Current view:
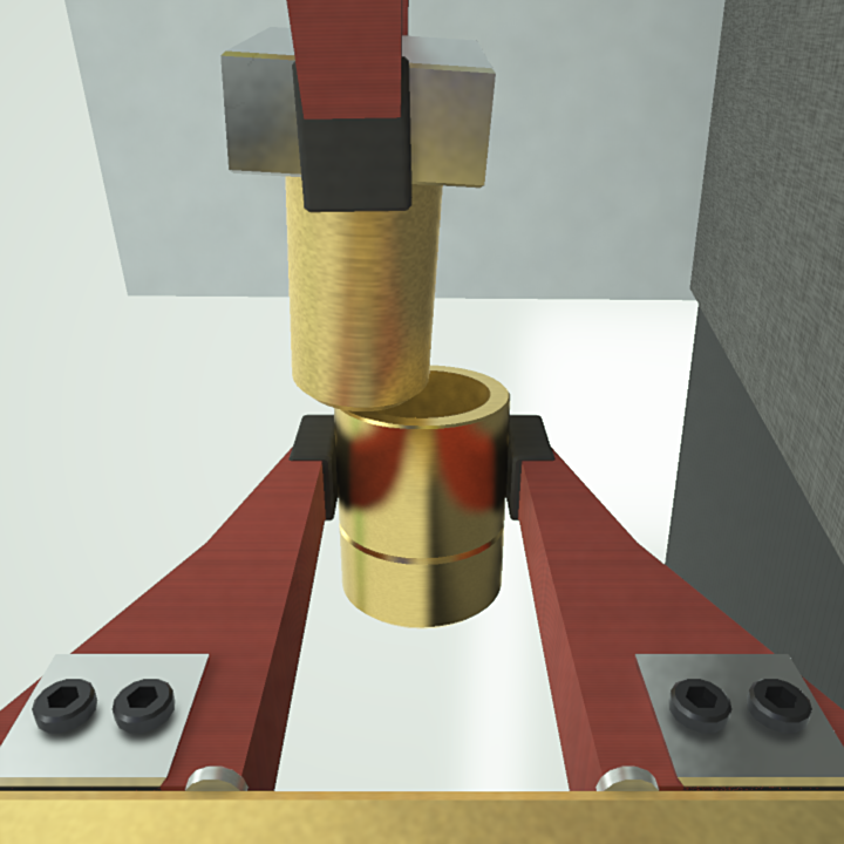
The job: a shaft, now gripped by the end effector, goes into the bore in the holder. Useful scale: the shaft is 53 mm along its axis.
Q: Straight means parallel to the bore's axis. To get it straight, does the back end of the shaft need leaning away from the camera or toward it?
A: Away from the camera
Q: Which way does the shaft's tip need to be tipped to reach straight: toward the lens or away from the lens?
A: Toward the lens, by 9°.
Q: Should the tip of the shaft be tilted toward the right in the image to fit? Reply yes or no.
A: yes
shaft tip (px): [360, 382]
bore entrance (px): [421, 392]
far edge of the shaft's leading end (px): [362, 357]
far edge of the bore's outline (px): [419, 370]
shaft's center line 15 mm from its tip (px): [362, 302]
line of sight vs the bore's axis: 69°
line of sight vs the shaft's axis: 61°
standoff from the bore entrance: 1.7 mm
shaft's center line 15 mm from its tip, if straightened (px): [358, 297]
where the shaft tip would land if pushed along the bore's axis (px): [361, 392]
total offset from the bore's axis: 10.6 mm
